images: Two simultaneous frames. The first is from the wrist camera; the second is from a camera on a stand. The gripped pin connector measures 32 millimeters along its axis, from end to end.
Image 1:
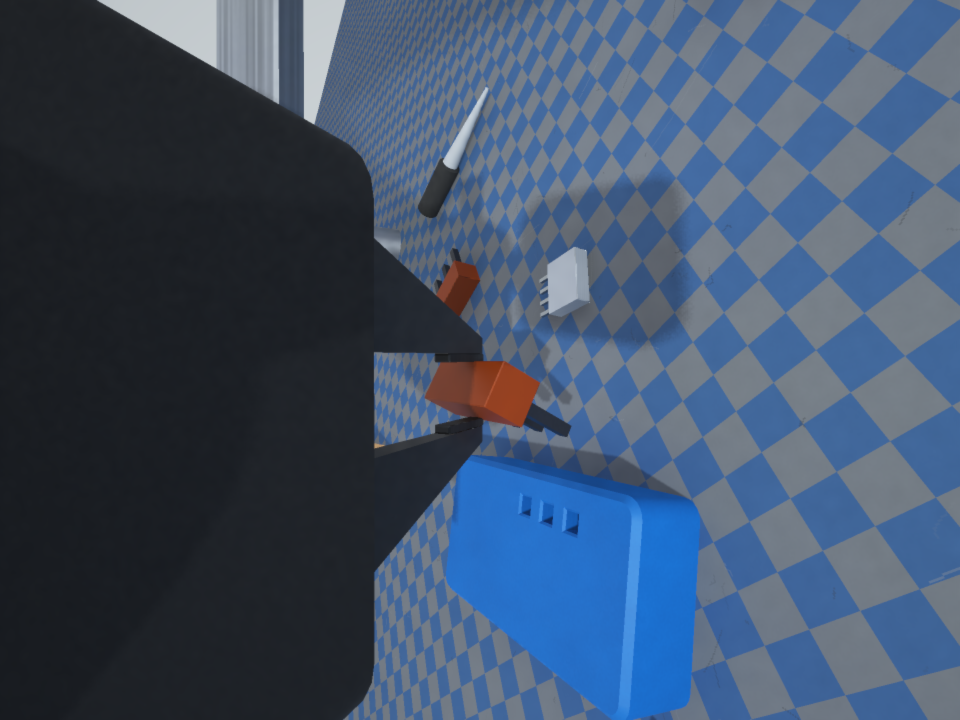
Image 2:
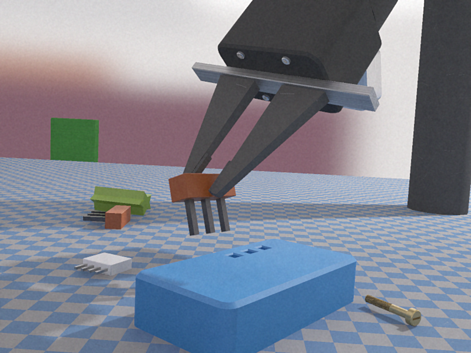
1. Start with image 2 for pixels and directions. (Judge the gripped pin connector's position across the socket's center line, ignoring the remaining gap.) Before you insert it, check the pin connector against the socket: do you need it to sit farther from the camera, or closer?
Closer

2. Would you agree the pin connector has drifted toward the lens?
No

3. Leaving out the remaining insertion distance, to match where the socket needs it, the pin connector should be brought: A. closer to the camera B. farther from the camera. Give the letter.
A

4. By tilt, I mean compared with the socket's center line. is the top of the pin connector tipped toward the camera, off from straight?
no

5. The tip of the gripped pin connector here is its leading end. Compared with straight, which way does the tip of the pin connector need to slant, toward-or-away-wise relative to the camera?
Away from the camera

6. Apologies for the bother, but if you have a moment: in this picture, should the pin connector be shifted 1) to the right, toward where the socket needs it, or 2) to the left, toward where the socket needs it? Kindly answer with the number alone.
1

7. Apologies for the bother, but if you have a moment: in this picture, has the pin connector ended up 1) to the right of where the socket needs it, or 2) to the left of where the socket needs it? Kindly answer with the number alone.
2

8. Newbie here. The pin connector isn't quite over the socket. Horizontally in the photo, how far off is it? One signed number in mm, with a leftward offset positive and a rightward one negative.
+21 mm

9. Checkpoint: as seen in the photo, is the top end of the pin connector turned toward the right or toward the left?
left

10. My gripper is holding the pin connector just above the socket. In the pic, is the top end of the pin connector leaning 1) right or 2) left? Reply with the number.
2
